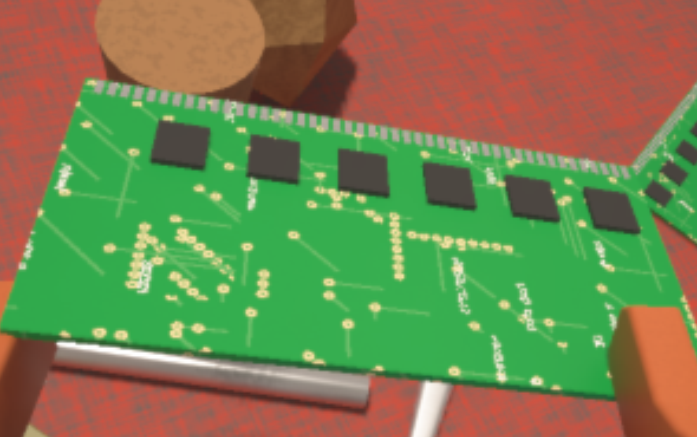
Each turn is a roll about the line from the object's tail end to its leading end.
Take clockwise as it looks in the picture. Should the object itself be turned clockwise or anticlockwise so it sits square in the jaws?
anticlockwise
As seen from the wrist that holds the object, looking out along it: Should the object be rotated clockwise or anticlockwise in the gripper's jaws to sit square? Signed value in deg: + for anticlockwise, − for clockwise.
+10
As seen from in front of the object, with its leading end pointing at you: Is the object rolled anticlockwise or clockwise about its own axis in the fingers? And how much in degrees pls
10° anticlockwise
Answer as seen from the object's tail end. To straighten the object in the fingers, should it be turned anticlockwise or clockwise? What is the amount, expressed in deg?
10° anticlockwise
